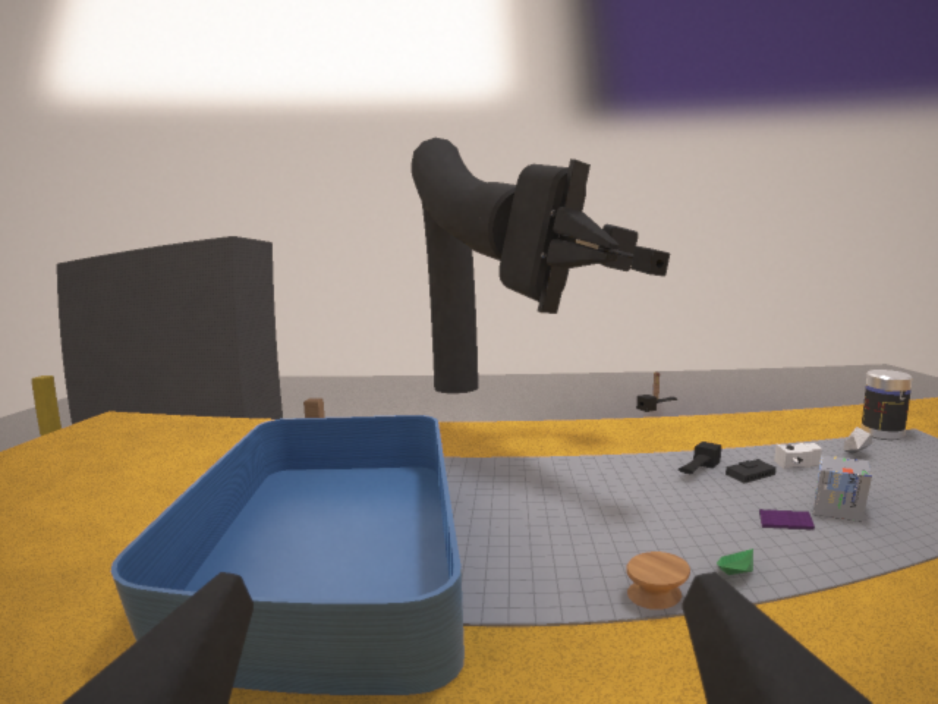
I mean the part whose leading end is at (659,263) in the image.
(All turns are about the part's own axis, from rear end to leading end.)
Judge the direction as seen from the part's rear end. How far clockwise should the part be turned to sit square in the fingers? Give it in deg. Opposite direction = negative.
-2
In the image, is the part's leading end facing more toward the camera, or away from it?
toward
